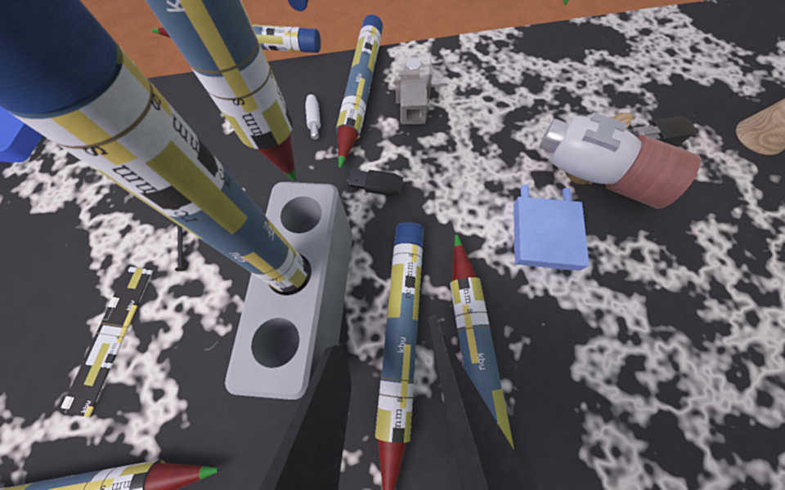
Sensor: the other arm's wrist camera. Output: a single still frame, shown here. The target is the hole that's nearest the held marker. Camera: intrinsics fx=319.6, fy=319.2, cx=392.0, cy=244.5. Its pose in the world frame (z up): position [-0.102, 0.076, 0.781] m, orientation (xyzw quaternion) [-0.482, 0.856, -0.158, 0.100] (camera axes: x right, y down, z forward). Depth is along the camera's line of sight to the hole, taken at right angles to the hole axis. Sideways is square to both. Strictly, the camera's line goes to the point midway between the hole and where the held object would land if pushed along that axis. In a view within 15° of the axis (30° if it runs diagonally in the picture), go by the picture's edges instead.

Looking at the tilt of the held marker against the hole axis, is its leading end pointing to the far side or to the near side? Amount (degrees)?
0°

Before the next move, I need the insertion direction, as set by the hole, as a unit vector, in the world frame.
[0.00, 0.00, -1.00]

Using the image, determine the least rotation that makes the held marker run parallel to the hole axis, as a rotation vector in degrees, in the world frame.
[0, 0, 0]

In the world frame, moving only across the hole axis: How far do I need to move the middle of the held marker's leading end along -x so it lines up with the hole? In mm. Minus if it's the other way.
0

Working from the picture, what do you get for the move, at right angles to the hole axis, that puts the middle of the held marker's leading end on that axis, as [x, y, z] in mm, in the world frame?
[0.1, 5.1, 0.0]

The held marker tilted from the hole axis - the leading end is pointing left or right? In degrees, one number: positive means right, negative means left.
0
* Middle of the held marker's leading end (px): (294, 178)
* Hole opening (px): (301, 214)
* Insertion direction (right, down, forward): [0.02, 0.37, 0.93]

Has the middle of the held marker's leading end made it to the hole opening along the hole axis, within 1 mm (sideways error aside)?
No
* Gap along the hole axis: 26 mm
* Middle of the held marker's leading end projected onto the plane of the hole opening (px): (310, 209)
